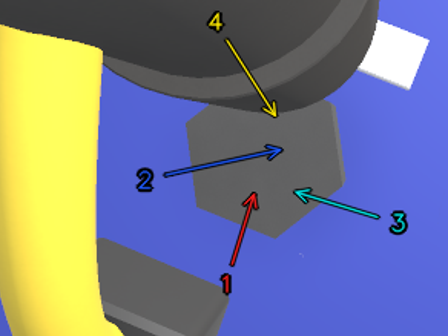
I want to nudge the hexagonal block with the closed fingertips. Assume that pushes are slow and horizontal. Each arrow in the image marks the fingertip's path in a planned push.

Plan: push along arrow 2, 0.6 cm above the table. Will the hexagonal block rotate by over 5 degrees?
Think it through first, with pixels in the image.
The push goes from (165, 175) to (280, 149).
In the image, it goes mostly right.
The center of mass is at (271, 153). Projected to the push's height, it's at (275, 152).
The push's line passes through the center of mass.
Pushing right, through the center of mass, slides it with almost no turn.
Answer: No.
